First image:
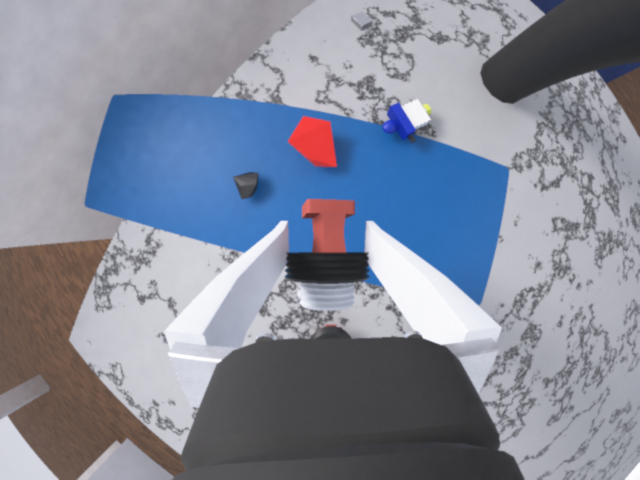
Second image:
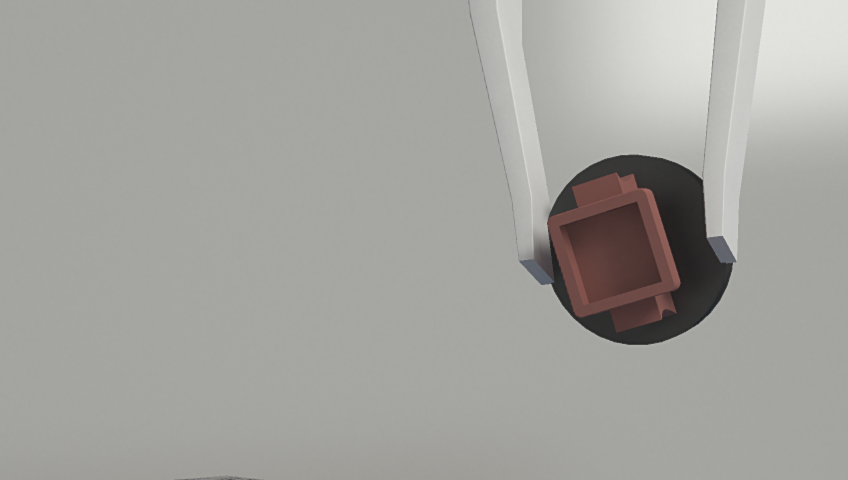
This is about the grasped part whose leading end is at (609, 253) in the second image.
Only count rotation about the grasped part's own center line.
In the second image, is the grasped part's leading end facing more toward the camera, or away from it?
toward
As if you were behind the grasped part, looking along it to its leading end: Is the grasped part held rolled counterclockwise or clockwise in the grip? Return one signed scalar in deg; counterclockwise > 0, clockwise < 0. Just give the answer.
-10
